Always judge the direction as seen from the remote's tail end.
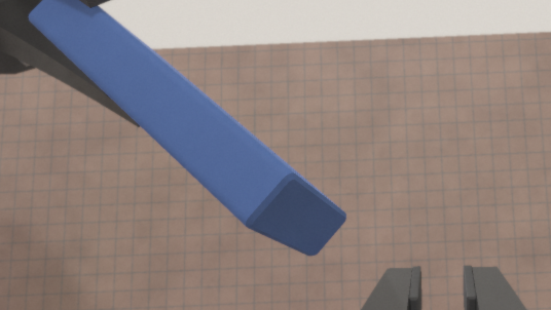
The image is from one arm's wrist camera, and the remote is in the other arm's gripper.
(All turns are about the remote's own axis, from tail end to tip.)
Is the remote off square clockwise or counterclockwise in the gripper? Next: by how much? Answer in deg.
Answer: 28.0° clockwise

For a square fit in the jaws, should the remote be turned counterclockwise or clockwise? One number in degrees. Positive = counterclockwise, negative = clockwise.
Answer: 28.0
